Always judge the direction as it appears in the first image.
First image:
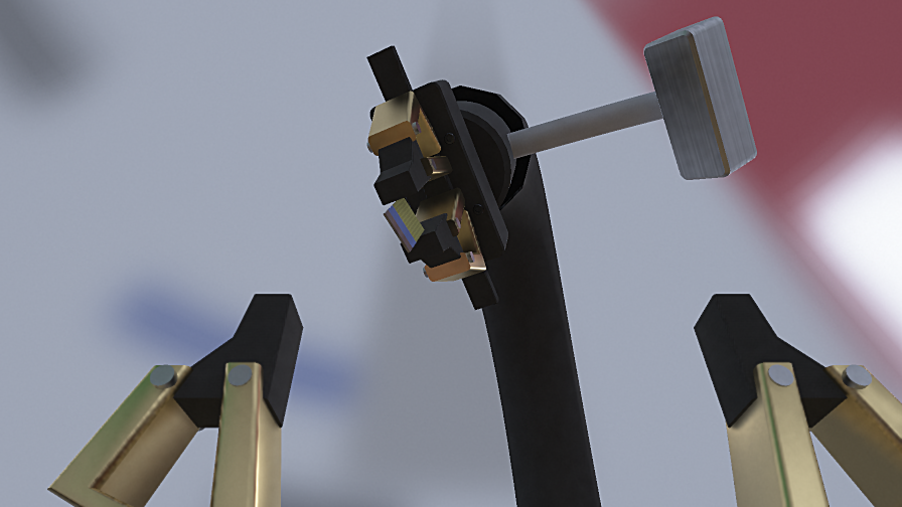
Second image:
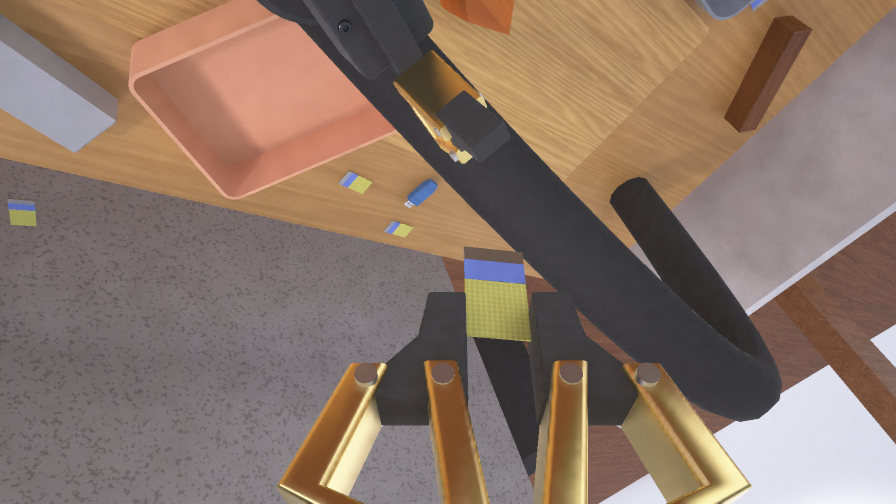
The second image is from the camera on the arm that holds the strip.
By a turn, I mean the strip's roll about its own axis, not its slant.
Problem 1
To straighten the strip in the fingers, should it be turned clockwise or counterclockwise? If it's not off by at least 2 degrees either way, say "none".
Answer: Clockwise
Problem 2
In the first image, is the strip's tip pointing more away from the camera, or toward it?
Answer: Toward
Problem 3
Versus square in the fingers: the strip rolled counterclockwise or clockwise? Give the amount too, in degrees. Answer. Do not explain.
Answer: Counterclockwise, 9 degrees
